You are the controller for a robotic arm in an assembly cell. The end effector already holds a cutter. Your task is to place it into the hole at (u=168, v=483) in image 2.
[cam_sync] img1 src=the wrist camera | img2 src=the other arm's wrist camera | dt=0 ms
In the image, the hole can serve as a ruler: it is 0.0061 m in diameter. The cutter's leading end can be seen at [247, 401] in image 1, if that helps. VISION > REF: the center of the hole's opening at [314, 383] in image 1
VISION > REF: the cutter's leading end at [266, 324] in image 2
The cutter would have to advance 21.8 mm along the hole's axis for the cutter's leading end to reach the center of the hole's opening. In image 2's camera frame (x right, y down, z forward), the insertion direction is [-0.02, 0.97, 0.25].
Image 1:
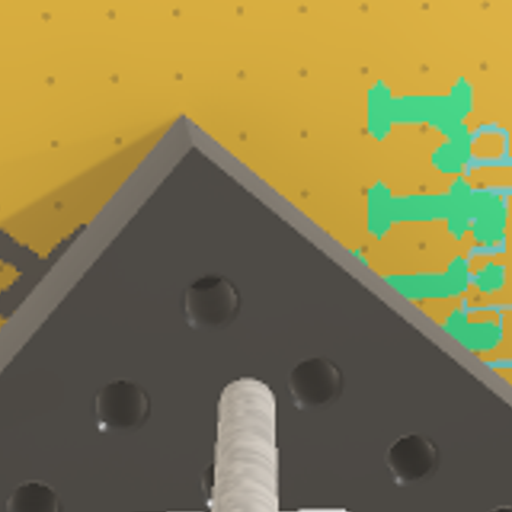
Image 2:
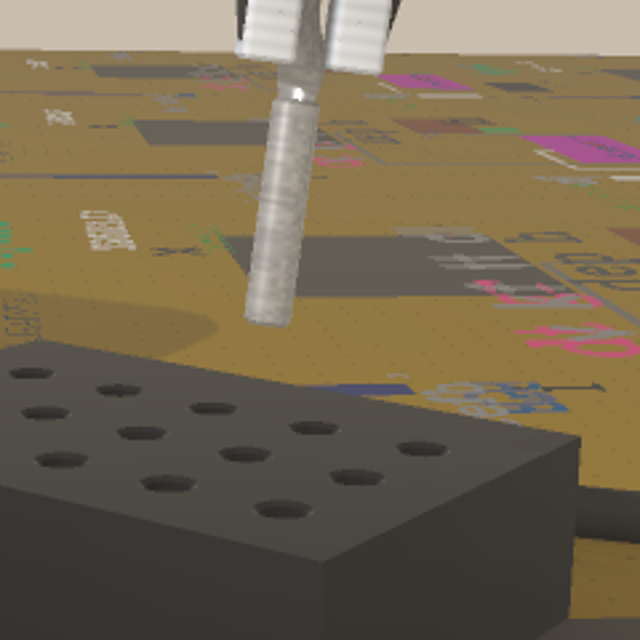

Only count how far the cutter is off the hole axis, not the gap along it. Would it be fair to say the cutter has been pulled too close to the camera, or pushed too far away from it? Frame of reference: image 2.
pulled

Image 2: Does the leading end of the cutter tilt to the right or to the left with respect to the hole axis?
Left

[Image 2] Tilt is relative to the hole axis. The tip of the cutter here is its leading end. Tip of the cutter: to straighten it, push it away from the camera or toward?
Away
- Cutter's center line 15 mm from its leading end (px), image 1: [245, 482]
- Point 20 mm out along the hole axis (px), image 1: [346, 458]
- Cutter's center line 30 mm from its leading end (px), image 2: [301, 67]
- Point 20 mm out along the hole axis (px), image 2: [170, 325]
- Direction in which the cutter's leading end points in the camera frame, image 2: [-0.13, 0.98, 0.17]
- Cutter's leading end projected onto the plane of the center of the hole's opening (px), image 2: [262, 501]
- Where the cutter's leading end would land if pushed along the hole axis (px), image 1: [227, 327]

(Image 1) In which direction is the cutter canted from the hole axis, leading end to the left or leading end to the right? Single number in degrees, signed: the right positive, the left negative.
+8

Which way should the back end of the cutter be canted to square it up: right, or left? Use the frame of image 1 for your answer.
It should be canted right.
